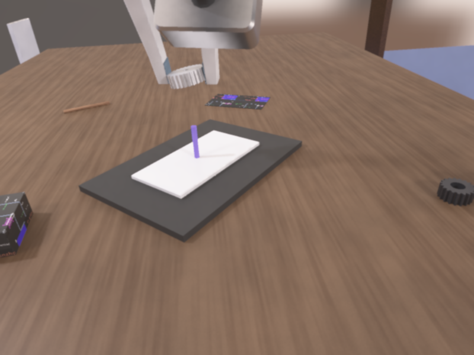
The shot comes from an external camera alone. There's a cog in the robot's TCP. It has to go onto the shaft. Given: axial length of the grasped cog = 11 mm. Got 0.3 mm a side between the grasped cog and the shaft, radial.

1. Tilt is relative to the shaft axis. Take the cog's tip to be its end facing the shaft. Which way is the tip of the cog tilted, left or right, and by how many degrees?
Right, 11 degrees

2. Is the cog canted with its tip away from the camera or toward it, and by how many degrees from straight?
Tip toward the camera, 4°

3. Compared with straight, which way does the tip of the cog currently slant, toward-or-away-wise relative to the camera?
Toward the camera
